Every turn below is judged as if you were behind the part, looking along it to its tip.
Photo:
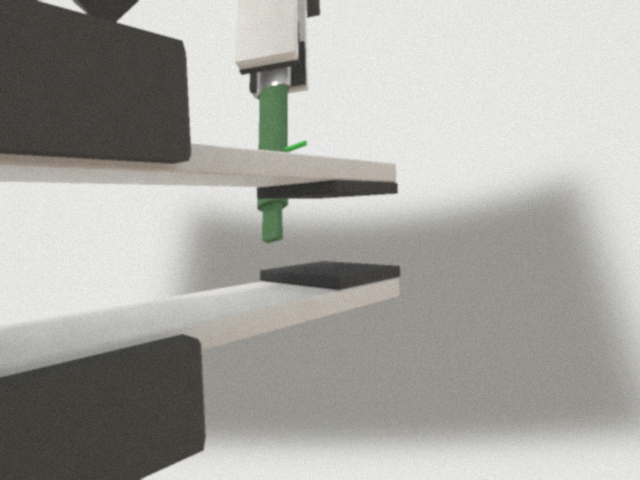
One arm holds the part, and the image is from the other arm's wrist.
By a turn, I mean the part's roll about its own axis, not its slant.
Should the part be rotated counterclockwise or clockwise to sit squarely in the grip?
Counterclockwise
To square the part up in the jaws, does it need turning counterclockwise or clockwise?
Counterclockwise
